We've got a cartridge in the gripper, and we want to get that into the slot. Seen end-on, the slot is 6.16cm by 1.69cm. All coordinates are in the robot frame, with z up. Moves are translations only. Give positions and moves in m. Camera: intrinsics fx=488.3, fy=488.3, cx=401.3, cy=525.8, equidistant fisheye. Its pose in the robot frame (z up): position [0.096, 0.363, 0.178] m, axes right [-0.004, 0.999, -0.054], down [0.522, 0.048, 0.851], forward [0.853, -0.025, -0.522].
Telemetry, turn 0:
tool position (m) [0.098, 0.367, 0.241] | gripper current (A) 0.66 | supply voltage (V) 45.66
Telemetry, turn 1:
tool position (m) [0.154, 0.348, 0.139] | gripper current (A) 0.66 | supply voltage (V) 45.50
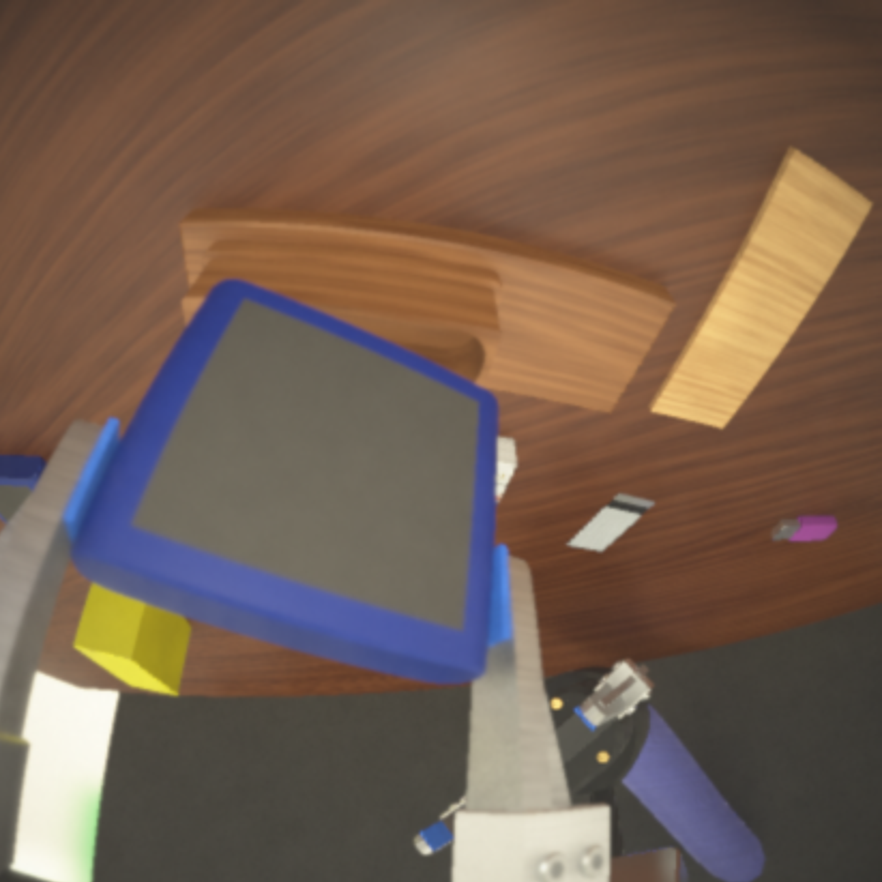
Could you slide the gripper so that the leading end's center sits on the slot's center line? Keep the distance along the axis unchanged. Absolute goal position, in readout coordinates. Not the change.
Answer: [0.158, 0.342, 0.139]
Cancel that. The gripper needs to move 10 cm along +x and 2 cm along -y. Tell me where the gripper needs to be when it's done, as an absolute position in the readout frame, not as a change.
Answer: [0.254, 0.328, 0.139]
